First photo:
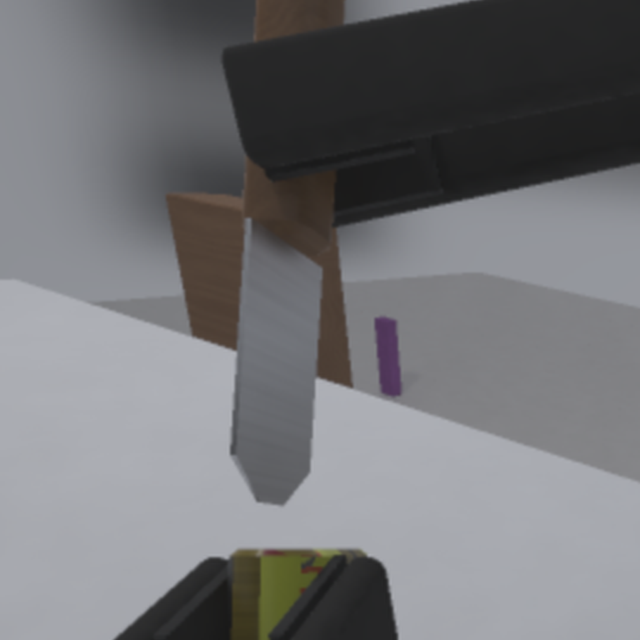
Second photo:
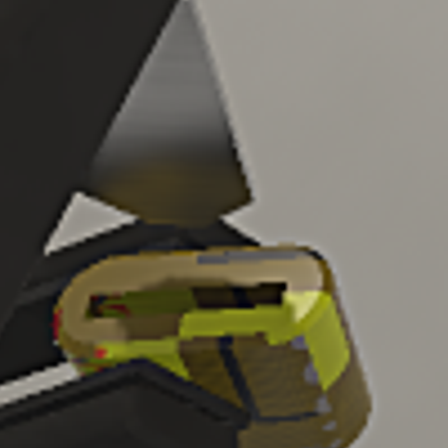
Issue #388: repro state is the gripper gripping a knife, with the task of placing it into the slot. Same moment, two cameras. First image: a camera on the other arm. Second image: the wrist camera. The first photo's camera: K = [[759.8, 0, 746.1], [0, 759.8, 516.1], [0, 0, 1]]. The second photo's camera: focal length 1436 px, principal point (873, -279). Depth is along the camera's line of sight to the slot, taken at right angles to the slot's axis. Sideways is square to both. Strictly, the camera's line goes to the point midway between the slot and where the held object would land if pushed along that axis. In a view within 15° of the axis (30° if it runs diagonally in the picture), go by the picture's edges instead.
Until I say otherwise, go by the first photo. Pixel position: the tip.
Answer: (270, 504)

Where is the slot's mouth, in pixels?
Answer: (307, 548)

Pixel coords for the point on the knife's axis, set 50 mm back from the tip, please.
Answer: (286, 259)

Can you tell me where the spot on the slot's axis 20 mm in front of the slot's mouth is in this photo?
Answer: (309, 448)

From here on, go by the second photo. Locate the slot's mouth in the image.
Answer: (186, 300)

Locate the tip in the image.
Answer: (177, 223)

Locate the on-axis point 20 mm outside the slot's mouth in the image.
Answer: (151, 224)

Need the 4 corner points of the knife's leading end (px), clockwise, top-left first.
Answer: (150, 219), (206, 223), (204, 226), (149, 223)

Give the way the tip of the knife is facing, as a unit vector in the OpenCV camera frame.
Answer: [-0.12, 0.74, 0.66]

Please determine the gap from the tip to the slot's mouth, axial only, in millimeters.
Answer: 8.8 mm

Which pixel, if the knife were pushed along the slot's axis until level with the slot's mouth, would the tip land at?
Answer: (191, 255)

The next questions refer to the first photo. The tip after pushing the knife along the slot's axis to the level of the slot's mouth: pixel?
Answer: (269, 548)

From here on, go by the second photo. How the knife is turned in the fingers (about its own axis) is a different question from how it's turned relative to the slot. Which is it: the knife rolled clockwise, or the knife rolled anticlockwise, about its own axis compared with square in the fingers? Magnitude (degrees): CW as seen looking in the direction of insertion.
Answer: clockwise, 5 degrees

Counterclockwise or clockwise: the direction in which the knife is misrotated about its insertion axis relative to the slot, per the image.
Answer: clockwise

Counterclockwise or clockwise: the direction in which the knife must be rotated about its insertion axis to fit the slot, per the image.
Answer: counterclockwise

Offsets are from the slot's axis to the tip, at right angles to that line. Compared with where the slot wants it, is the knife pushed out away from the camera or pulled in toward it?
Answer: Pushed out

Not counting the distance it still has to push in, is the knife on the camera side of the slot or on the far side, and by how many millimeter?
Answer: On the far side, 6.1 mm.

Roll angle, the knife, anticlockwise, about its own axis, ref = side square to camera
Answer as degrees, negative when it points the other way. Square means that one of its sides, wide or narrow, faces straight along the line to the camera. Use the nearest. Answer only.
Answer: -36

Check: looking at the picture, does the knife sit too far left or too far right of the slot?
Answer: Too far right
